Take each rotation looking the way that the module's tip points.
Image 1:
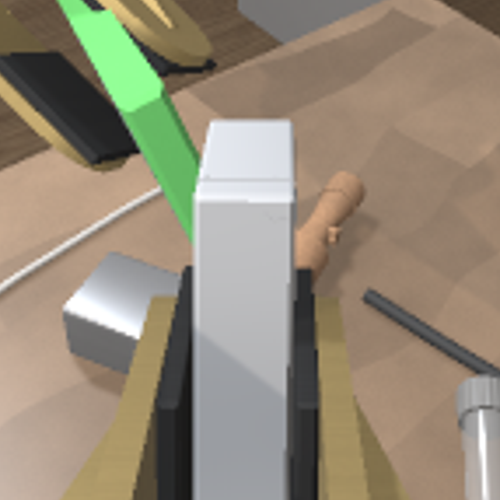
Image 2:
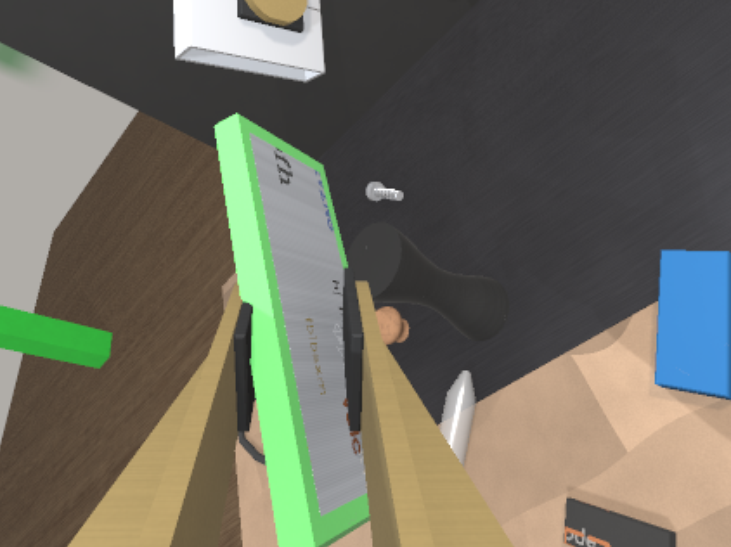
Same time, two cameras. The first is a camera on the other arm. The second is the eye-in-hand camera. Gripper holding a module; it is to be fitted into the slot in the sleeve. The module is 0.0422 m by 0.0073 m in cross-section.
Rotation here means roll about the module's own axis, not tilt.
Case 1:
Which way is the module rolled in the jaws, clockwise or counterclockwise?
Counterclockwise
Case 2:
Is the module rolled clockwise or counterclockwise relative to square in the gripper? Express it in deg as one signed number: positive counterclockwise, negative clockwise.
31
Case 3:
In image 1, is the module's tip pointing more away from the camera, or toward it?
Toward
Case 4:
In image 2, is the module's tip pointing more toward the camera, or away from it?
Away
